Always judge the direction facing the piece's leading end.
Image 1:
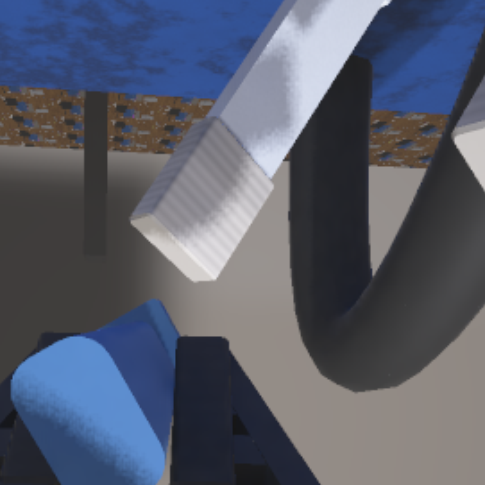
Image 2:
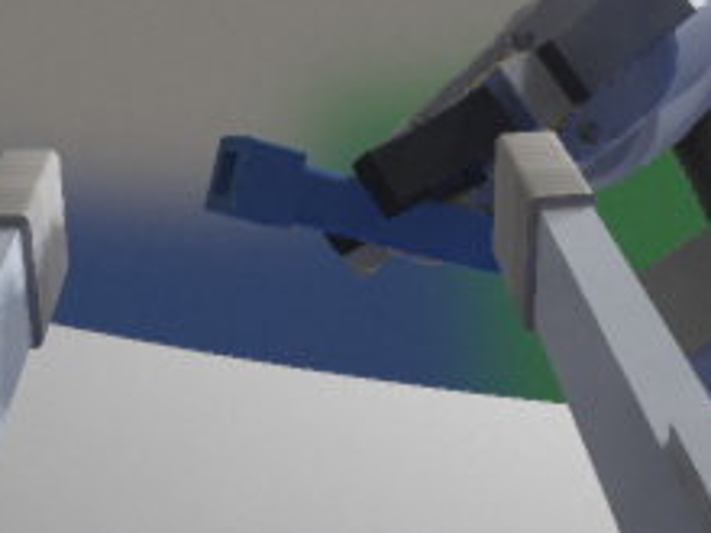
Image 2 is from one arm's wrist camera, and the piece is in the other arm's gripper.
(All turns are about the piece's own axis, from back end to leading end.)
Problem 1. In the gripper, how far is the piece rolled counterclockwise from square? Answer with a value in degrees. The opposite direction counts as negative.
-30.6
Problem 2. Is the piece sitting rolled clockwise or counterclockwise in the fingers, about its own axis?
Clockwise
